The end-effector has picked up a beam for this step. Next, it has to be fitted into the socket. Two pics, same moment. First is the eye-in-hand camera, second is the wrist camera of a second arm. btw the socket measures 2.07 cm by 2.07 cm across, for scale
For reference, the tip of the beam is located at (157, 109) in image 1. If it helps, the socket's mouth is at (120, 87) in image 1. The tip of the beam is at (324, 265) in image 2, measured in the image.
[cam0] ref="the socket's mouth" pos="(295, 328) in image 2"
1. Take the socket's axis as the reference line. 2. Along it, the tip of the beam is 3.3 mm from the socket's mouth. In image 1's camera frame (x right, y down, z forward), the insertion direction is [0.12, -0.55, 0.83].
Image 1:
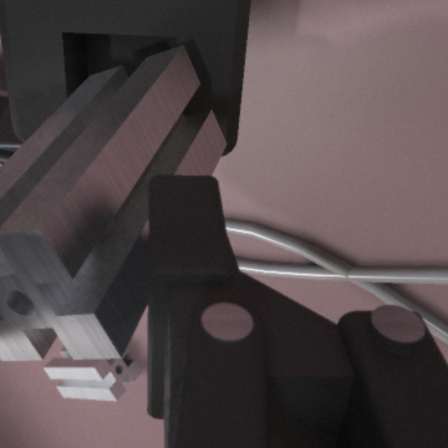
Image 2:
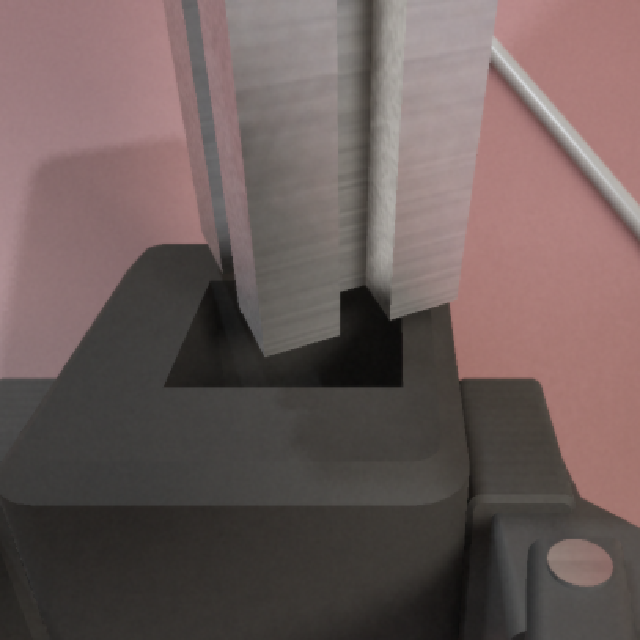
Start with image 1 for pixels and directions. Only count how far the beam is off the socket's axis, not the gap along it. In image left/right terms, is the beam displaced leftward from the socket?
No
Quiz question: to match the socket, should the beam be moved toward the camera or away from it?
Toward it
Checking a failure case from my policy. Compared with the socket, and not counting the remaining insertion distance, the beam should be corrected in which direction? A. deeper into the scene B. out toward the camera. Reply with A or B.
B
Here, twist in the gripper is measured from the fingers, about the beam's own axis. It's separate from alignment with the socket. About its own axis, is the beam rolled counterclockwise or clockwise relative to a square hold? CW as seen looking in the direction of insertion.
counterclockwise
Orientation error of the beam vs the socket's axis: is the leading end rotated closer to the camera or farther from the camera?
closer
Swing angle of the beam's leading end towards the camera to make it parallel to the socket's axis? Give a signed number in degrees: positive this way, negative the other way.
-6
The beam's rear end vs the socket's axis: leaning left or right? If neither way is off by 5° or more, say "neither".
left
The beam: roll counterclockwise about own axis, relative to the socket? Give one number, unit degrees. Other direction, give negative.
26
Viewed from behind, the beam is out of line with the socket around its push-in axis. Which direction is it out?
Counterclockwise
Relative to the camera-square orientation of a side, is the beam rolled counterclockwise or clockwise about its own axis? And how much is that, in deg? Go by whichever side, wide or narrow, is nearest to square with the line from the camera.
clockwise, 34°
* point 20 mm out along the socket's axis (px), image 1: (102, 141)
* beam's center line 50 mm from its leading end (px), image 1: (19, 302)
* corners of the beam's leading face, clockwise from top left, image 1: (89, 75), (183, 45), (227, 144), (135, 164)
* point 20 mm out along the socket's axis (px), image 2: (279, 118)
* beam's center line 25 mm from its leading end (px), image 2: (318, 19)
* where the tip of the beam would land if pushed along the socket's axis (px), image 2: (326, 293)
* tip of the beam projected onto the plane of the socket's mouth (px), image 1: (159, 101)
